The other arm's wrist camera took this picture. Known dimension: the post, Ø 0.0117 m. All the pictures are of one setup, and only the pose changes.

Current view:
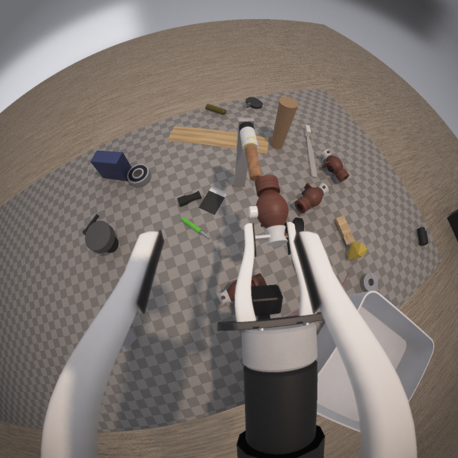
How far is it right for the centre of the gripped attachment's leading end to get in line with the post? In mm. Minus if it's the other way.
-9.2
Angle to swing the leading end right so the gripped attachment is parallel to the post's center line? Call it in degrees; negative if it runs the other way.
0
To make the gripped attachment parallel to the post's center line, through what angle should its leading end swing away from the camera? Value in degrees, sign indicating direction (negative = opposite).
3
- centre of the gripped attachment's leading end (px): (266, 180)

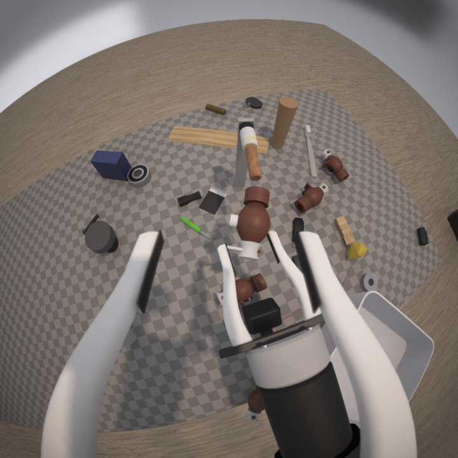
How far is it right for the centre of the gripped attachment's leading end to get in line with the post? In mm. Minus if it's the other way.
0.4
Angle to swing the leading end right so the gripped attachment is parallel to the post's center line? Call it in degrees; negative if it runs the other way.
-16
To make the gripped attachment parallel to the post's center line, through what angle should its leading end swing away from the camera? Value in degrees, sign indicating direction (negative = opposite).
5
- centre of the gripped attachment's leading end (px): (257, 191)

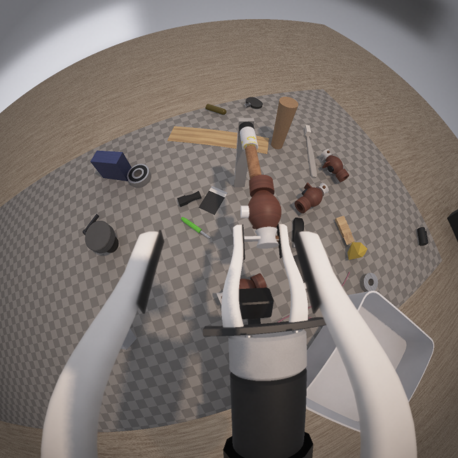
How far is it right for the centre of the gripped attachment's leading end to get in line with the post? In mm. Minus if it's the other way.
-4.0
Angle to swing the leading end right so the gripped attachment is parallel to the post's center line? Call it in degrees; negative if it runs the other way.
-3
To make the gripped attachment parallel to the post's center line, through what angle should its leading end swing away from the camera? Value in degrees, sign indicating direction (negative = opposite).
0
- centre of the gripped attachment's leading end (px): (260, 181)

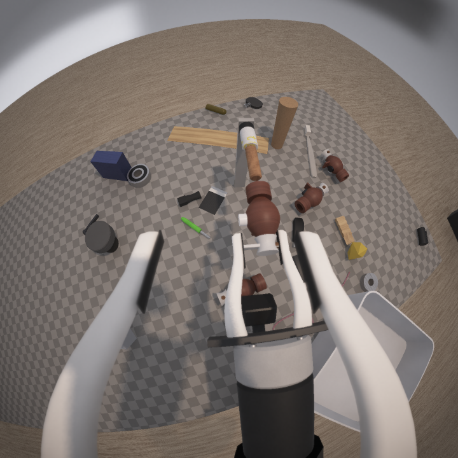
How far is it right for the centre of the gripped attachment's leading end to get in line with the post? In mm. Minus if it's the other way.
0.0
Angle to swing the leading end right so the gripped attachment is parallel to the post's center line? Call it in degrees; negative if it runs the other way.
0
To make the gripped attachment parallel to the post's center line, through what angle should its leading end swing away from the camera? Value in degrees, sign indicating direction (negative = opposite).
0
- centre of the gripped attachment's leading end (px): (257, 187)

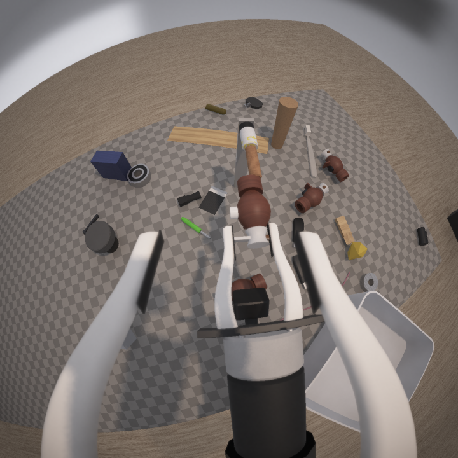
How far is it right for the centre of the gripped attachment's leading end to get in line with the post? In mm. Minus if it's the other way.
6.9
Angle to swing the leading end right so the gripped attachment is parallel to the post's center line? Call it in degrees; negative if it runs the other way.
0
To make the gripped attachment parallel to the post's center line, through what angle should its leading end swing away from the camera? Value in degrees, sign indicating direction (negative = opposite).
0
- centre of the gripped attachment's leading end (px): (249, 181)

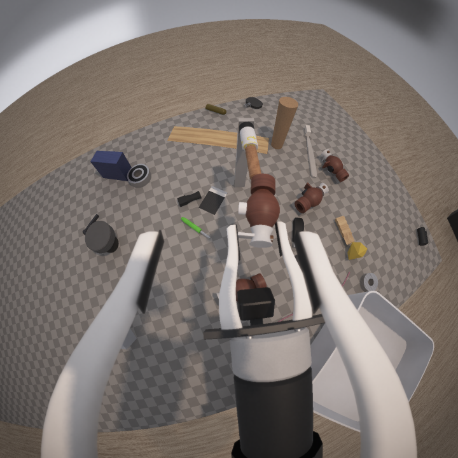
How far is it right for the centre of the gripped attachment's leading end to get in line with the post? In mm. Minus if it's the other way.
-6.3
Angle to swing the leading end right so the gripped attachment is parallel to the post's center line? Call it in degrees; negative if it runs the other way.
-10
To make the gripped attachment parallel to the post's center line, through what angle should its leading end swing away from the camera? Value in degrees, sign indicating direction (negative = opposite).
-3
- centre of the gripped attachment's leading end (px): (263, 180)

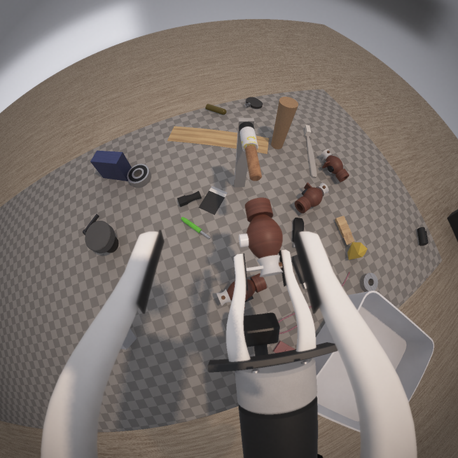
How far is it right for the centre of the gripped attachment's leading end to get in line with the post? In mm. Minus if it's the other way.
2.5
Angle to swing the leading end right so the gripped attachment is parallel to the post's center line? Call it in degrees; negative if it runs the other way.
3
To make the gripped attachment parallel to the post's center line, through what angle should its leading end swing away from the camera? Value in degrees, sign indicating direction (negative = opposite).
1
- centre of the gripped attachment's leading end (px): (257, 203)

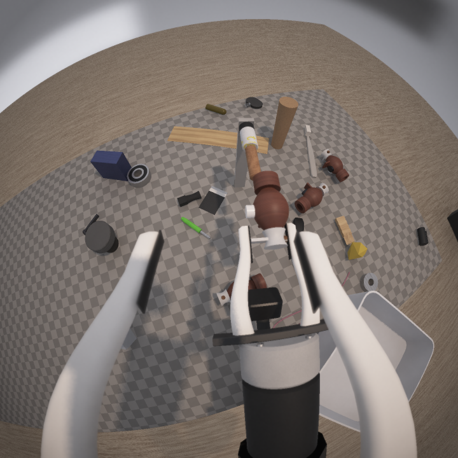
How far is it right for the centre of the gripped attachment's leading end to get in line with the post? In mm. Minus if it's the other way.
-8.6
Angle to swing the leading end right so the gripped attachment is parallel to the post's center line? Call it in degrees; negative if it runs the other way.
-1
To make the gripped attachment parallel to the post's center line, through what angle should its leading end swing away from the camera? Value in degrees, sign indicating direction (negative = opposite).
3
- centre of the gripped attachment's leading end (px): (265, 177)
